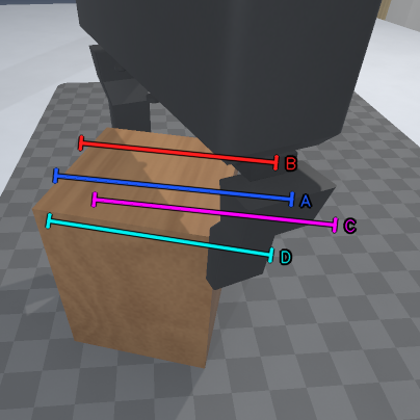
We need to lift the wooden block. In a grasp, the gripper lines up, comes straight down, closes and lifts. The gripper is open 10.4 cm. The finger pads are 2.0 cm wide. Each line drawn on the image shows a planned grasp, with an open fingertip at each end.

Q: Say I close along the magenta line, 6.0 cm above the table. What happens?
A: A finger hits the wooden block on the way in.
